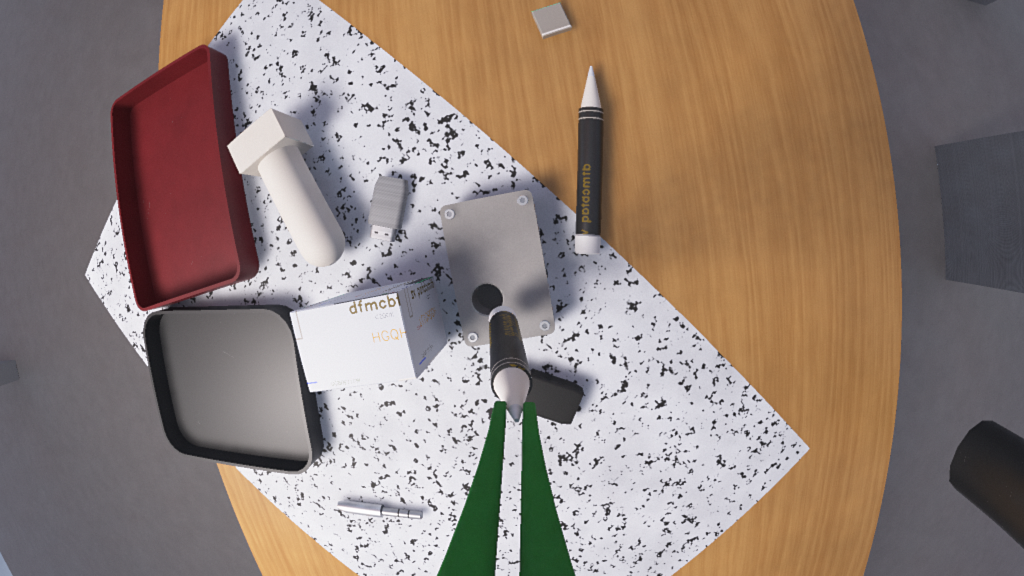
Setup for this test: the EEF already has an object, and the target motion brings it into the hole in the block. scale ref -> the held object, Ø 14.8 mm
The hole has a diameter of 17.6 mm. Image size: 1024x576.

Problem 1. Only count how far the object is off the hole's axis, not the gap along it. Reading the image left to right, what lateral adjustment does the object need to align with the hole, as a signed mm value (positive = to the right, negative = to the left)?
-10.1 mm

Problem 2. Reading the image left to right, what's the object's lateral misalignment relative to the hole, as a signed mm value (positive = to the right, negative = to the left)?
+10.1 mm

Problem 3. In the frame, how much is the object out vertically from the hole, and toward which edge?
7.9 mm, toward the bottom edge

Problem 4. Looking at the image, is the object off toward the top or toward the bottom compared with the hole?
It's off toward the bottom of the image.

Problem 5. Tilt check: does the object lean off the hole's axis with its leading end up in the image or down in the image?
Up

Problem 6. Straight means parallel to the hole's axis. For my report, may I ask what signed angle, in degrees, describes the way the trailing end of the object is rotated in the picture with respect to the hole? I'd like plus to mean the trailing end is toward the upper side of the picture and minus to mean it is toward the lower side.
-5°

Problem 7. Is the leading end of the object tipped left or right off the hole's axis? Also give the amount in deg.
Left, 7°
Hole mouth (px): [487, 299]
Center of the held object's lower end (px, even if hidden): [502, 319]
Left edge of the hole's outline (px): [471, 299]
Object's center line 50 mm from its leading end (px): [507, 350]
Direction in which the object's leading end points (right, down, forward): [-0.06, -0.19, 0.98]
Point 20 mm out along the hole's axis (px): [482, 305]
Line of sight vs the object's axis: 16°

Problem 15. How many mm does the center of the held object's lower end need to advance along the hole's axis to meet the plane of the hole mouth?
Unclear when looking along the axis: roughly 0 to 21 mm. A look from the side would help.
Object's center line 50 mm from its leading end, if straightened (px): [492, 341]
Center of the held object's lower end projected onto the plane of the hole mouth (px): [505, 313]
